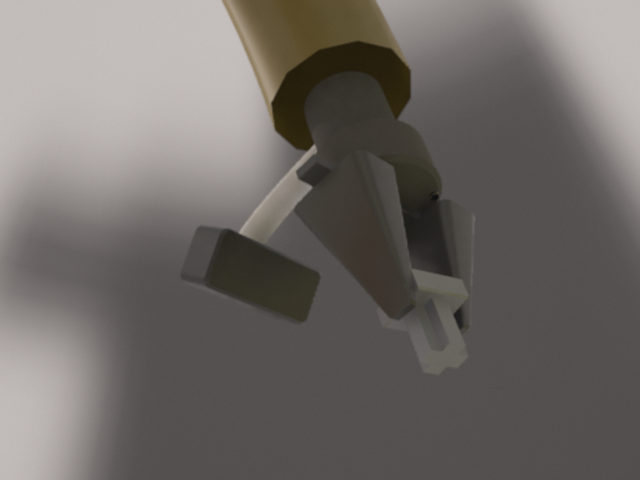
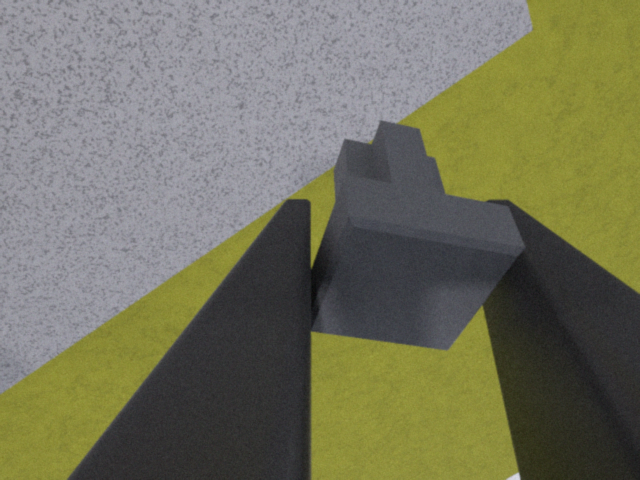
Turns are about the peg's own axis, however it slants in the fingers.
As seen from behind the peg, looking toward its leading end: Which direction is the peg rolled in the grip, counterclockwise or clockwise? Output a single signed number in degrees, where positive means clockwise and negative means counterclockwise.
13.6
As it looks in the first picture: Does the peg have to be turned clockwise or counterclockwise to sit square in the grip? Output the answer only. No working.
Clockwise
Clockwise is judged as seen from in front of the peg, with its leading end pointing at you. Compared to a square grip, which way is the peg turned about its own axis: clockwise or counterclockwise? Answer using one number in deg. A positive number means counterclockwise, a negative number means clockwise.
13.6
